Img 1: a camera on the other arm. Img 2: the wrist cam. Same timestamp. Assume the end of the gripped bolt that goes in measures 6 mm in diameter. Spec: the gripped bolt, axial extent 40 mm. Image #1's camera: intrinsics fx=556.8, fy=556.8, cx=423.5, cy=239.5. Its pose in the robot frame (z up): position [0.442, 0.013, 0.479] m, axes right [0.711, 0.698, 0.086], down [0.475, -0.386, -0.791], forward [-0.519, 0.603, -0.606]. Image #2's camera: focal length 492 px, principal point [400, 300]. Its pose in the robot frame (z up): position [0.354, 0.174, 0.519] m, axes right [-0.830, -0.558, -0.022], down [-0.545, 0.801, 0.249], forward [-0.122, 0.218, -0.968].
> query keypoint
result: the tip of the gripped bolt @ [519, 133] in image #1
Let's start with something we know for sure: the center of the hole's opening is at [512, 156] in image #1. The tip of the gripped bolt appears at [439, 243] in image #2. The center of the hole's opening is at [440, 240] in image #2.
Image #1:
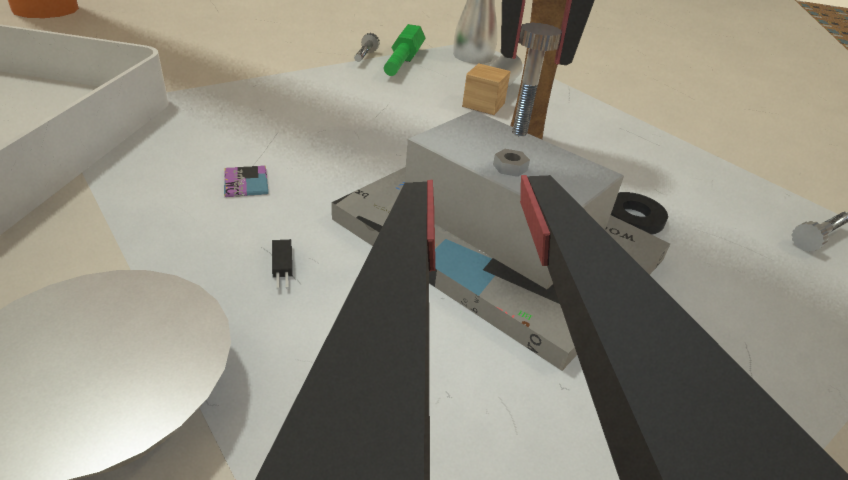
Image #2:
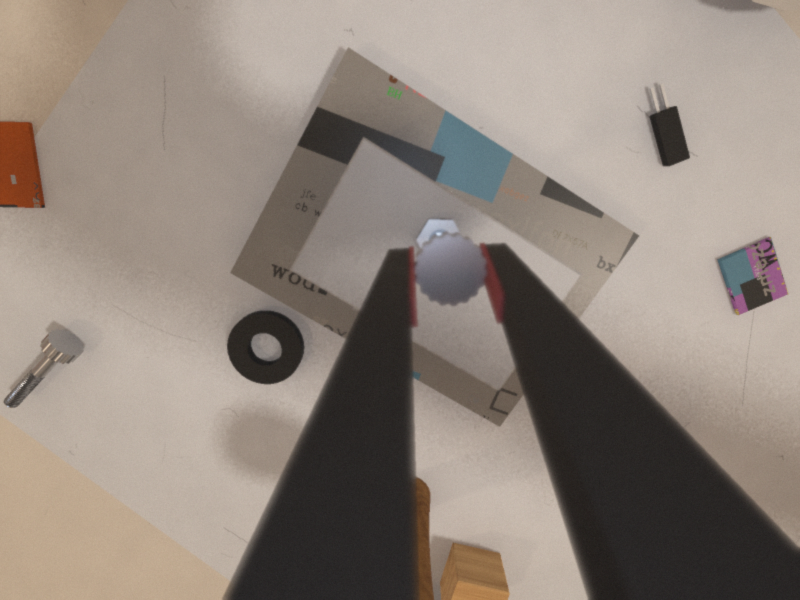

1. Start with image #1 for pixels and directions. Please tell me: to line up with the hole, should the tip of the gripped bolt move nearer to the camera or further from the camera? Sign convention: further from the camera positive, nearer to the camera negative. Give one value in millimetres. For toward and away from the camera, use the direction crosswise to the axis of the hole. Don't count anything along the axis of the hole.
1

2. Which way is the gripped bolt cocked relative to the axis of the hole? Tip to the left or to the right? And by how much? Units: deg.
0.0 degrees

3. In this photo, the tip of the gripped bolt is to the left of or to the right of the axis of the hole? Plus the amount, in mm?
1 mm right

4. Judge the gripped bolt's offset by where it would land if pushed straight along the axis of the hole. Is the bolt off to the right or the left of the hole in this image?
The right
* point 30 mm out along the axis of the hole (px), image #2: [447, 257]
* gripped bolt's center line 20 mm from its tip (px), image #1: [529, 83]
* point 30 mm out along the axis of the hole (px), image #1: [527, 84]
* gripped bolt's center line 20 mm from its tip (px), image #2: [444, 255]
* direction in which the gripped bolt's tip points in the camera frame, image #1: [-0.09, 0.79, 0.61]
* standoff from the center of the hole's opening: 11 mm
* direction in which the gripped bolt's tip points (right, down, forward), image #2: [0.02, -0.25, 0.97]
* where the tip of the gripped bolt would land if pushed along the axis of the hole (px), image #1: [514, 158]
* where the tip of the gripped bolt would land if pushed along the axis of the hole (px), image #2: [437, 238]
